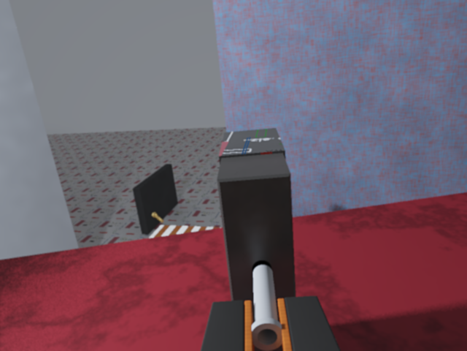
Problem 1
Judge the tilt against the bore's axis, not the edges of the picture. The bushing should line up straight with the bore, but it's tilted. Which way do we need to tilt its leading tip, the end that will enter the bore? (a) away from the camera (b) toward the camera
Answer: b
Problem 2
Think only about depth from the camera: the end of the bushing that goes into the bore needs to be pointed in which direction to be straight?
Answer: Toward the camera
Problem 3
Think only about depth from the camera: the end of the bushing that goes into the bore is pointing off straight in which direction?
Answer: Away from the camera
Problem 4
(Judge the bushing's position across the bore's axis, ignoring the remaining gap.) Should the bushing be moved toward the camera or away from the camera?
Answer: toward the camera
